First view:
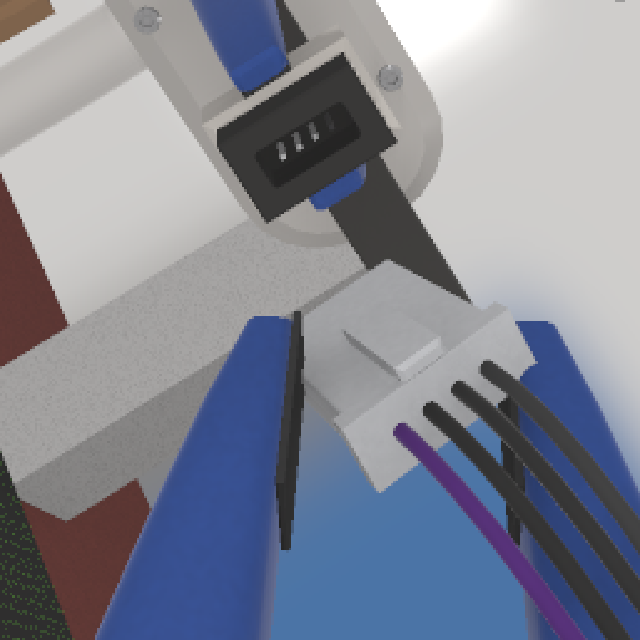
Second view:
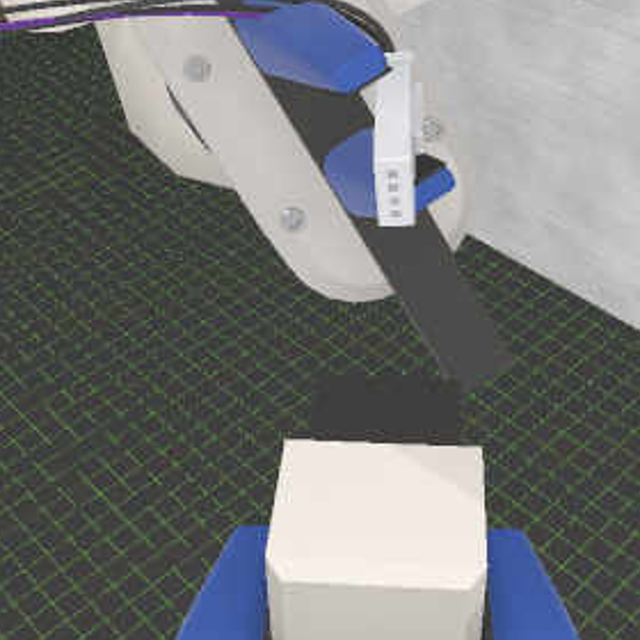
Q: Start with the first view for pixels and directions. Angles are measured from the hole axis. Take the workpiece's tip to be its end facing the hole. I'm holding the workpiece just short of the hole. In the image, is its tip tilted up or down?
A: Down

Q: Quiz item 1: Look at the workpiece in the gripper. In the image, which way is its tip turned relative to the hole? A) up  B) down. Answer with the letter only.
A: B

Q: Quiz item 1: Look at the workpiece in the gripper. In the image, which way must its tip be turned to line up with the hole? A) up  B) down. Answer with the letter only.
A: A

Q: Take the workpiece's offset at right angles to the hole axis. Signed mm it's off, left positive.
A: 1.3 mm

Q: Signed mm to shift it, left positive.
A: -1.3 mm

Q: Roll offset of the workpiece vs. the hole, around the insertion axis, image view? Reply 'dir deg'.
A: cw 3

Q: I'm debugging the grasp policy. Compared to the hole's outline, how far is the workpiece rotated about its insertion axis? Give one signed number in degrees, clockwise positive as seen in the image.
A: 3°

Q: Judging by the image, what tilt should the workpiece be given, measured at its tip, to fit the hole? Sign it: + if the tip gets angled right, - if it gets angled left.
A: 14°

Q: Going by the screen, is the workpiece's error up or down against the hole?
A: The error is down on the screen.

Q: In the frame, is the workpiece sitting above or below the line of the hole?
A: Below

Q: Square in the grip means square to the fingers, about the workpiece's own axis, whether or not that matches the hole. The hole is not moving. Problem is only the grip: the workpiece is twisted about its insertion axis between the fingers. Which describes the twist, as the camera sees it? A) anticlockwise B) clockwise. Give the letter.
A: A

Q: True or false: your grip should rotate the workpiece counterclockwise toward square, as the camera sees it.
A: False

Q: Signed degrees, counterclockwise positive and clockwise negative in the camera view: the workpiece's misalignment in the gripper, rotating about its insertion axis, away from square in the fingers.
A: 30°
